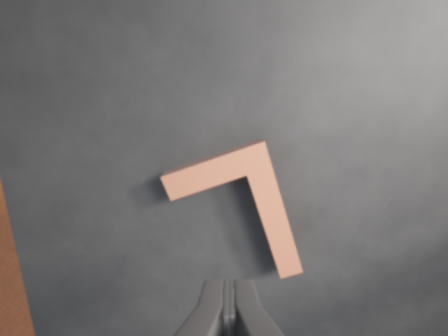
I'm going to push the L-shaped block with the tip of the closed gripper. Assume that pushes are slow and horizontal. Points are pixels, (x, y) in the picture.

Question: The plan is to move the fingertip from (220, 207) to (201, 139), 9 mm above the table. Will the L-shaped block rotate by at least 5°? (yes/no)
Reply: yes
